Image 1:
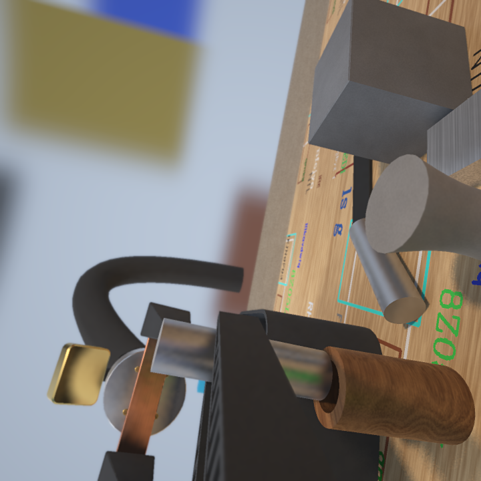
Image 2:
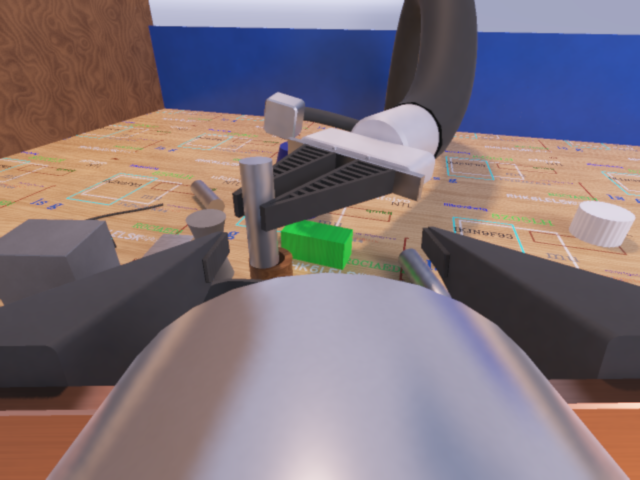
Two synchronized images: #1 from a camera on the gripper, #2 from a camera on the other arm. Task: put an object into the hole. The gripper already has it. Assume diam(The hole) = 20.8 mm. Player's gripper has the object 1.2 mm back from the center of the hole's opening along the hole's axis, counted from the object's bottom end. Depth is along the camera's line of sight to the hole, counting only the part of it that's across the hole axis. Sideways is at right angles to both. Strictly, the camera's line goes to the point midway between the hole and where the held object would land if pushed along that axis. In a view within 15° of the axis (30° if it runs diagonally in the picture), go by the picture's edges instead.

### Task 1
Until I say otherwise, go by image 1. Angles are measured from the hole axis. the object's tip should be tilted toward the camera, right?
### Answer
yes

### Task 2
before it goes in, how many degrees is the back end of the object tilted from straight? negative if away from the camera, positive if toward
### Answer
+6°

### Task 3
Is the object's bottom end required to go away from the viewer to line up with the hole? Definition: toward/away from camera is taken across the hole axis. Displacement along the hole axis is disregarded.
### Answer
no

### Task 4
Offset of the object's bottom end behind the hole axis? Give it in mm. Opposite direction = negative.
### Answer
5.5
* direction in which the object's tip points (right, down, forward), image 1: [0.95, 0.25, 0.20]
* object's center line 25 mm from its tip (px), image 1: [266, 364]
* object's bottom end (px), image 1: [319, 374]
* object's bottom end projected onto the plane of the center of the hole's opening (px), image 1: [322, 375]
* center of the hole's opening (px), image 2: [270, 258]
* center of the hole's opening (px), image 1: [327, 385]
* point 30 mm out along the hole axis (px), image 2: [268, 221]
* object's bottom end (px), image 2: [264, 261]
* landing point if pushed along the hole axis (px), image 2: [264, 262]
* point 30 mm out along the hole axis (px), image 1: [258, 374]

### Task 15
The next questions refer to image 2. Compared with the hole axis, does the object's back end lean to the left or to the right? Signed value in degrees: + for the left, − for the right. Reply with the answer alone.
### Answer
1

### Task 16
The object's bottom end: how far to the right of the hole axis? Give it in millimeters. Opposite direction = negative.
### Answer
-4.5

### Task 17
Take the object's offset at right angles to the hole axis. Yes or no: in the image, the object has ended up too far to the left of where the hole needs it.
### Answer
Yes
